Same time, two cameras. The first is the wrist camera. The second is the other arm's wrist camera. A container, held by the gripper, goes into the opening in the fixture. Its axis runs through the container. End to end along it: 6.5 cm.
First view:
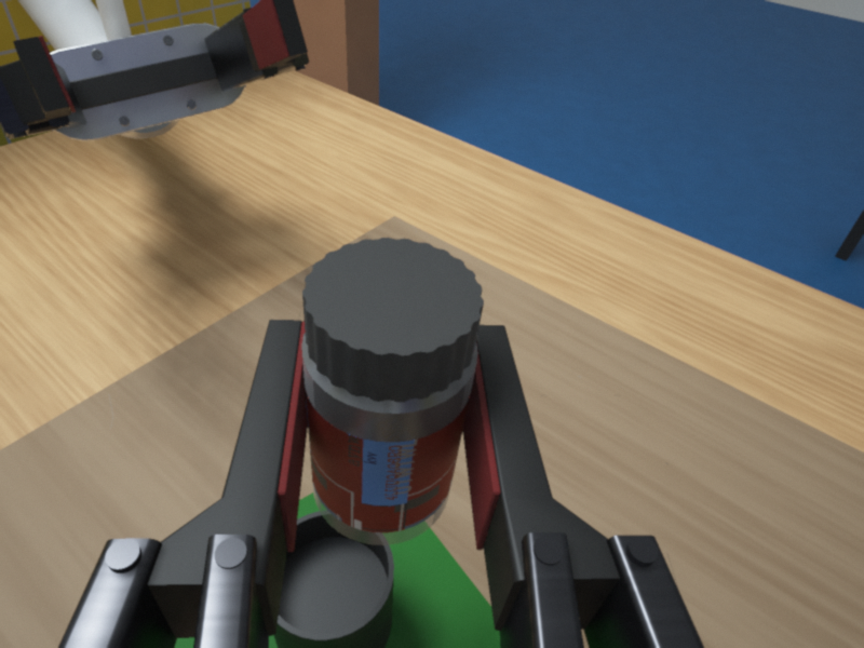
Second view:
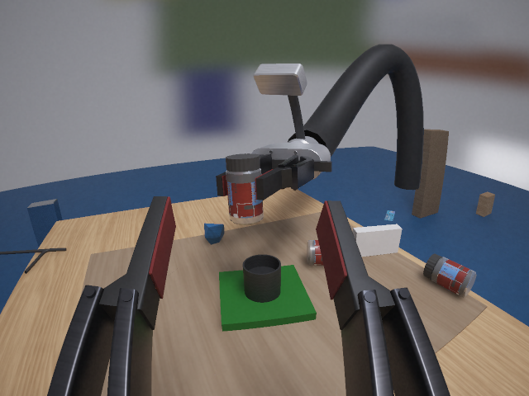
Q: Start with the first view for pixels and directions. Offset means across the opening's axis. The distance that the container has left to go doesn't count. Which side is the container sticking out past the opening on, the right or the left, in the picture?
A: right
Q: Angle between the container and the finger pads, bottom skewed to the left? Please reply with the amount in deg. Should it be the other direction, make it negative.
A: 0
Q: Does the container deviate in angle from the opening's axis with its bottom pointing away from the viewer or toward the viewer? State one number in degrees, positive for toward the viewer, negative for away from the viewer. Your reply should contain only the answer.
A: -1
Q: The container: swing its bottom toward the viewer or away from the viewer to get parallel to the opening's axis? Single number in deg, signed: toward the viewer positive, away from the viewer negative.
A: 1
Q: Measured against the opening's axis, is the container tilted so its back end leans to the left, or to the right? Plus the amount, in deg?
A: 2° right
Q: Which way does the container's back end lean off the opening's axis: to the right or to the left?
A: Right
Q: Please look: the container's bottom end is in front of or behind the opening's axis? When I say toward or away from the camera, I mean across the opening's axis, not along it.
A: In front
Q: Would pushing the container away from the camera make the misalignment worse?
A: No
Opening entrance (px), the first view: (327, 569)
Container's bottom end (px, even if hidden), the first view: (381, 484)
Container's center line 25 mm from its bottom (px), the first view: (385, 424)
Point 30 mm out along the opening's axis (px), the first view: (321, 519)
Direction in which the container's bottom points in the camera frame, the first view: [-0.08, 0.73, 0.68]
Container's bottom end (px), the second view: (246, 219)
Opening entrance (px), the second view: (261, 263)
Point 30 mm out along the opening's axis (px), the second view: (261, 239)
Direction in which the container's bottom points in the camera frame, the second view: [0.04, 0.95, 0.30]
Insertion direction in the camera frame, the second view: [0.02, 0.95, 0.33]
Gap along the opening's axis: 49.3 mm
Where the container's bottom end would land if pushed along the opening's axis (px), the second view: (248, 260)
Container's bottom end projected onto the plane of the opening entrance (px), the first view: (381, 572)
